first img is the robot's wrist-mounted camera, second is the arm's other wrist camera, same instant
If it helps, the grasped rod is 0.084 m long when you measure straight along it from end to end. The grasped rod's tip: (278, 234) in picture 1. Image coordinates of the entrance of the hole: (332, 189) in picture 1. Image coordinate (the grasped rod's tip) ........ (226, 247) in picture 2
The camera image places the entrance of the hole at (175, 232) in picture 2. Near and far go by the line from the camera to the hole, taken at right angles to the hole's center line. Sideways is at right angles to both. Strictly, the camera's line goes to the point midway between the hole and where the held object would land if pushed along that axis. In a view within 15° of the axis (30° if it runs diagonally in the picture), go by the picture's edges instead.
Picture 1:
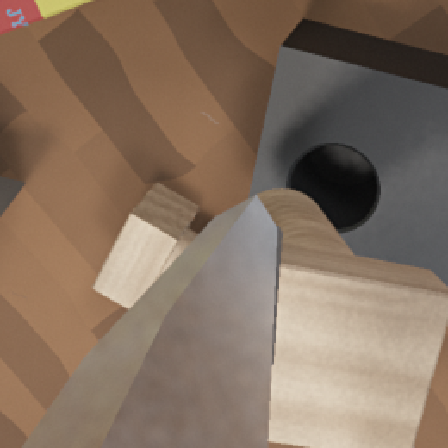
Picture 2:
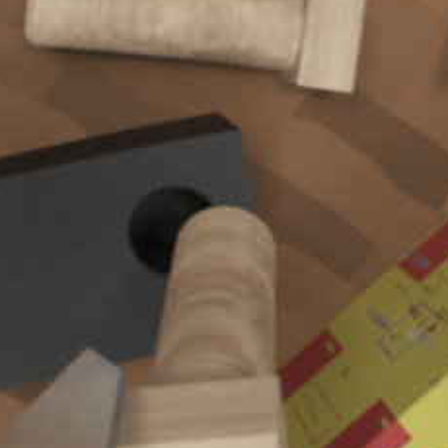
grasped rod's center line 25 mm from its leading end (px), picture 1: (293, 263)
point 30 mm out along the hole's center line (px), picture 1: (317, 233)
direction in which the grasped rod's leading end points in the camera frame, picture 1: [-0.13, -0.32, 0.94]
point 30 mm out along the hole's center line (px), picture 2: (190, 263)
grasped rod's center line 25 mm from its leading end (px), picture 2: (220, 306)
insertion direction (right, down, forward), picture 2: [-0.11, -0.43, 0.90]
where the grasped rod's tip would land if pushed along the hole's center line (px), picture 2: (206, 216)
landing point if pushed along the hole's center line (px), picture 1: (298, 189)
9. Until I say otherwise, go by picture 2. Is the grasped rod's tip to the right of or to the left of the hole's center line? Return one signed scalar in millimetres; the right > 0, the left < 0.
7.7
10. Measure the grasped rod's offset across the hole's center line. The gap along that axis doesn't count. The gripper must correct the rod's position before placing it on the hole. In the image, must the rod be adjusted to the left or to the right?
To the left
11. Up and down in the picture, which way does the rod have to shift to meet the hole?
Down
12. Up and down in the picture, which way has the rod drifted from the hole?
Up
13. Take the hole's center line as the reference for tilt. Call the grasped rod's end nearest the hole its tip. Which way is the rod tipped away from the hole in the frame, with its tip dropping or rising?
rising
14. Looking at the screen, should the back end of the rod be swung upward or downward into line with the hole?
upward
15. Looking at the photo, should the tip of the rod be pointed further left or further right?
It should be pointed further left.
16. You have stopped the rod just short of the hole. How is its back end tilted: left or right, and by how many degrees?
Left, 11°
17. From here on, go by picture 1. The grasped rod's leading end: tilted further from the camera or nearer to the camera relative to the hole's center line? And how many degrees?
13 degrees further
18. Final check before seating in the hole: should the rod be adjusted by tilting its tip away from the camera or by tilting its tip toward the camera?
It should be adjusted by tilting its tip 13° toward the camera.
